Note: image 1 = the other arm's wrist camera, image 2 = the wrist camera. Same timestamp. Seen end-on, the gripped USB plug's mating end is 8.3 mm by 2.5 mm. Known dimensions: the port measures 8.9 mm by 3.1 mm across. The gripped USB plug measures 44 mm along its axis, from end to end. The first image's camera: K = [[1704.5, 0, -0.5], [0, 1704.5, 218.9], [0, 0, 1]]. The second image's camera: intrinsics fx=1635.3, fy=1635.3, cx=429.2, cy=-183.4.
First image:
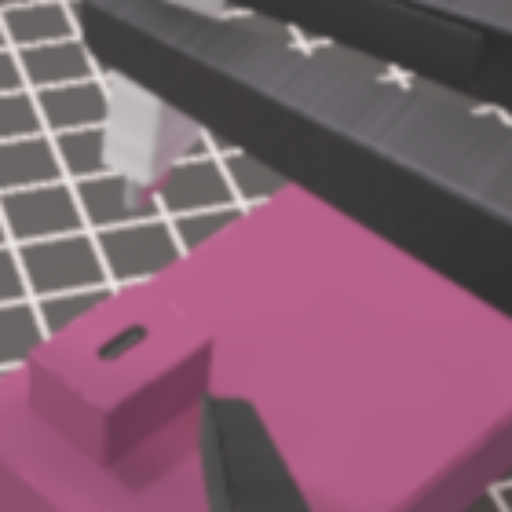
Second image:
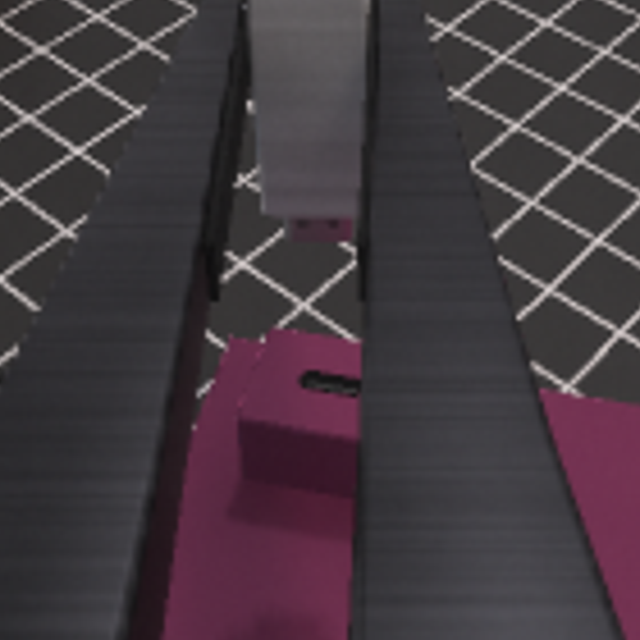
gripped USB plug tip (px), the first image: (146, 192)
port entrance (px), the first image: (122, 342)
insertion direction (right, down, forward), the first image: [0.01, 0.75, 0.66]
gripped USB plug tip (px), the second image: (319, 235)
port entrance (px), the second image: (332, 383)
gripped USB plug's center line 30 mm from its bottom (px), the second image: (310, 45)
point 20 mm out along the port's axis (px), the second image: (327, 271)
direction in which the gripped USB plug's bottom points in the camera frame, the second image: [-0.01, 0.82, 0.57]
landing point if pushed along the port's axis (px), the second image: (327, 400)
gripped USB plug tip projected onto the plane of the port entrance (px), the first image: (137, 352)
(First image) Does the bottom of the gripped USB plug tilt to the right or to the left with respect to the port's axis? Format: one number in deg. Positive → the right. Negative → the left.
-4
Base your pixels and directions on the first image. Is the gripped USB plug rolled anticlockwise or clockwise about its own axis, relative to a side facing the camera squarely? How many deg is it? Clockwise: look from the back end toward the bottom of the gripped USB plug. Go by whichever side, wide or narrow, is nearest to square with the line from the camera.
clockwise, 27 degrees
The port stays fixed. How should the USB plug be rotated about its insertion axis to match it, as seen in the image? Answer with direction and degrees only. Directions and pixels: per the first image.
clockwise 12 degrees
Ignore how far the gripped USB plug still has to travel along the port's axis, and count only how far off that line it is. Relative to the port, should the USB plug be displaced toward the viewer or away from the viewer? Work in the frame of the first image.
Away from the viewer
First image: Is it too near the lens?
Yes
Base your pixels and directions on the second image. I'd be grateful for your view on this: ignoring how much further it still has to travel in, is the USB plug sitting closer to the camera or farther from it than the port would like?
closer
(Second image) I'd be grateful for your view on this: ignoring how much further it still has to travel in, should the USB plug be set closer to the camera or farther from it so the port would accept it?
farther
